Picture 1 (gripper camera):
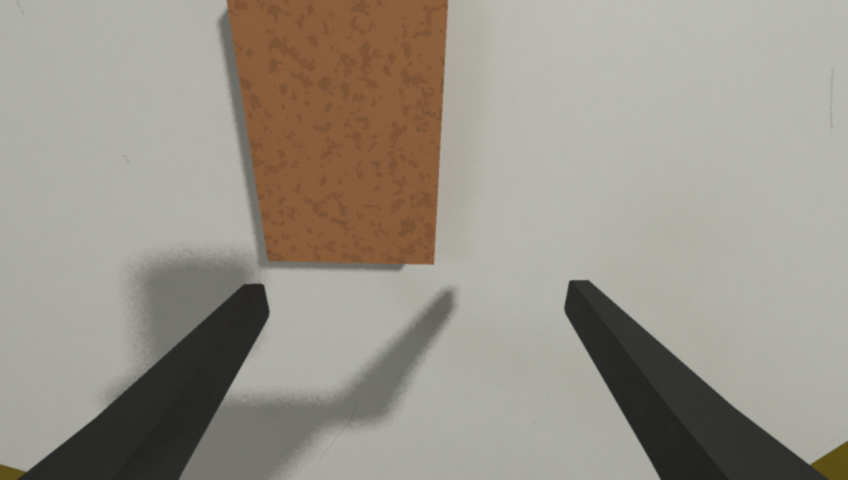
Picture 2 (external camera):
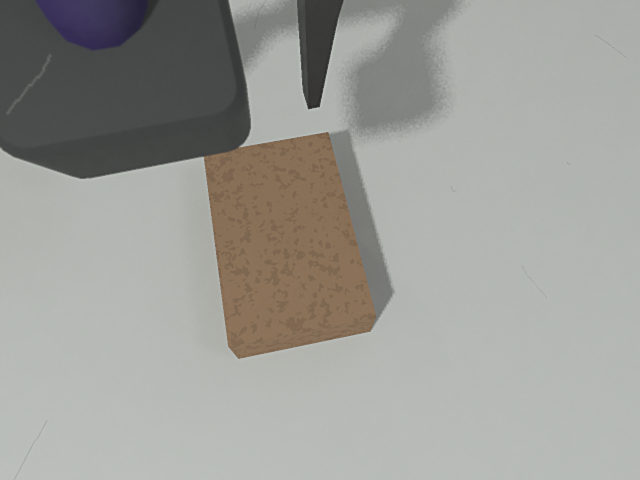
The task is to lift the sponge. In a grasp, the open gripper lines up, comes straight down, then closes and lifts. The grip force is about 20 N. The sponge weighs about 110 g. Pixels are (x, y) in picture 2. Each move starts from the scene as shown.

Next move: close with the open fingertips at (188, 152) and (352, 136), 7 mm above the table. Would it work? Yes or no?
No

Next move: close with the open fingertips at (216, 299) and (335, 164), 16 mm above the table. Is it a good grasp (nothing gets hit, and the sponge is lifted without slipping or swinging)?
No

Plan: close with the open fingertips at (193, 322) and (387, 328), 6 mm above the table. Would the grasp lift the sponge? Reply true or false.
true
